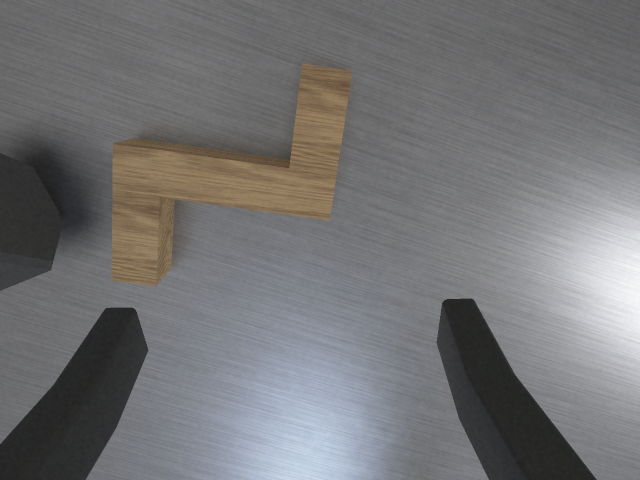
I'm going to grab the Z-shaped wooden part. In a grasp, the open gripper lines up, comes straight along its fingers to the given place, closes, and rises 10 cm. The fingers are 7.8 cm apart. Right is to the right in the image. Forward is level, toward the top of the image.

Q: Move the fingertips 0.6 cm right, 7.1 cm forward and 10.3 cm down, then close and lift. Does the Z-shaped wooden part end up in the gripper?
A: Yes.

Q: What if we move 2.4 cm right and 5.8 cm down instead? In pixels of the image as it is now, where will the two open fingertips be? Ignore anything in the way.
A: [261, 257] and [468, 251]

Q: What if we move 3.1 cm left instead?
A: [25, 330] and [320, 323]

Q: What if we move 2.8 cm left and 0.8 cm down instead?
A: [53, 316] and [330, 309]

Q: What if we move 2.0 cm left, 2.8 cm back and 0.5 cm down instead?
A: [91, 408] and [360, 401]

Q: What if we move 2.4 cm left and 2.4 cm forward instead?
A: [35, 243] and [349, 235]

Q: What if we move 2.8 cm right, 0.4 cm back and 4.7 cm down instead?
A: [267, 279] and [484, 273]

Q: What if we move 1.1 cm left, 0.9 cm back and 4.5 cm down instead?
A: [160, 291] and [377, 285]
